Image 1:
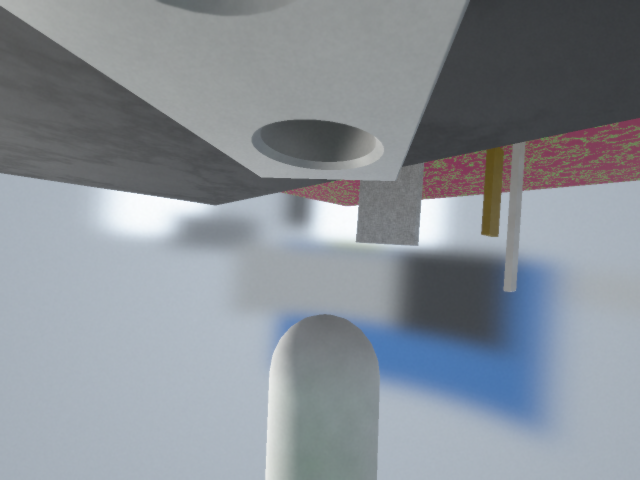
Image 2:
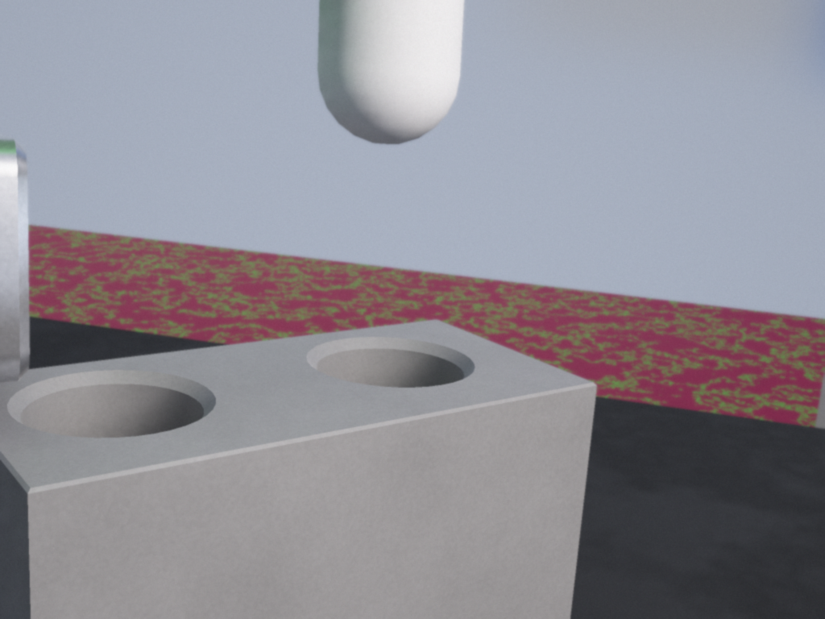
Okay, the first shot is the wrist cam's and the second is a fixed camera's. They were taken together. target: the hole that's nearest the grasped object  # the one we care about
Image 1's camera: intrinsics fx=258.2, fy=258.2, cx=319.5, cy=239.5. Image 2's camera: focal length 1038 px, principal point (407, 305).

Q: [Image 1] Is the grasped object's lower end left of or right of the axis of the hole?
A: Right
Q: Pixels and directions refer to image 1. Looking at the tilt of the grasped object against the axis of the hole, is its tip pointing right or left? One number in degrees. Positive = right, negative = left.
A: -2
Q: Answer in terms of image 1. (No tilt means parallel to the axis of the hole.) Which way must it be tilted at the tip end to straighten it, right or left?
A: right
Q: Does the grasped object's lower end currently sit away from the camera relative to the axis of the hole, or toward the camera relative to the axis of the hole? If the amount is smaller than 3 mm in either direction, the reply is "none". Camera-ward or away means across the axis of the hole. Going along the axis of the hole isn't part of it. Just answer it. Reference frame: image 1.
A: none
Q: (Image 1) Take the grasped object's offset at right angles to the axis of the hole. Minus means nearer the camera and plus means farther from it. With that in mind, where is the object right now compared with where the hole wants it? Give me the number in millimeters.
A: -1 mm
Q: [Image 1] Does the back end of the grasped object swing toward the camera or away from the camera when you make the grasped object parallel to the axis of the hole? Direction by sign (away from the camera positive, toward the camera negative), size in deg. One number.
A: 0
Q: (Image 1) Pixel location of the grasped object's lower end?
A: (326, 317)
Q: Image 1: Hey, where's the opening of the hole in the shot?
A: (317, 150)
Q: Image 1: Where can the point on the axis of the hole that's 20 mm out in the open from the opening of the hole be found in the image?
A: (312, 226)
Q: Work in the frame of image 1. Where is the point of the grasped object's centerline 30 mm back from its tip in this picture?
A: (322, 436)
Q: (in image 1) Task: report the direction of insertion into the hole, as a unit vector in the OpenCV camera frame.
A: [0.08, -1.00, 0.02]
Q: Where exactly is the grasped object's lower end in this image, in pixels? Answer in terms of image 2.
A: (385, 143)
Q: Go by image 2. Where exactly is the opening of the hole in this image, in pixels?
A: (390, 360)
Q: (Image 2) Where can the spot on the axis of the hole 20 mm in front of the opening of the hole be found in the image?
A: (397, 263)
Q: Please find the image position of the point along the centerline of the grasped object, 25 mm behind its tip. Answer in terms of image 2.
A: (391, 10)
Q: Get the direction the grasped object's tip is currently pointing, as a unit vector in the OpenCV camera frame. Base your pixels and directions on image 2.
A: [-0.04, 0.98, 0.21]
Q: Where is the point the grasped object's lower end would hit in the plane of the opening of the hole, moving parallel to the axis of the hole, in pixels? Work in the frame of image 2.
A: (373, 353)
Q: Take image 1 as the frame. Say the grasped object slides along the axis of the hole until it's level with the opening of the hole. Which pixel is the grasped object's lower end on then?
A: (338, 150)
